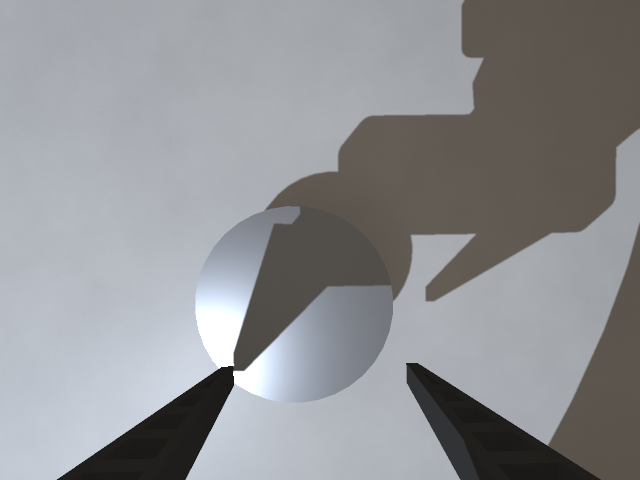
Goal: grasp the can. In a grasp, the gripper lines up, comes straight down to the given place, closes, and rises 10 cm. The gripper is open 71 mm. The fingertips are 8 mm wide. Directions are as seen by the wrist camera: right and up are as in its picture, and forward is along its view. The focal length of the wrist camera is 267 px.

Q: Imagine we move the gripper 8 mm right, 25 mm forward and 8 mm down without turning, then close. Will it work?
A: No

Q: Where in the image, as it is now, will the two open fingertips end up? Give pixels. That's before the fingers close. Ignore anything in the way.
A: [265, 367] and [406, 364]
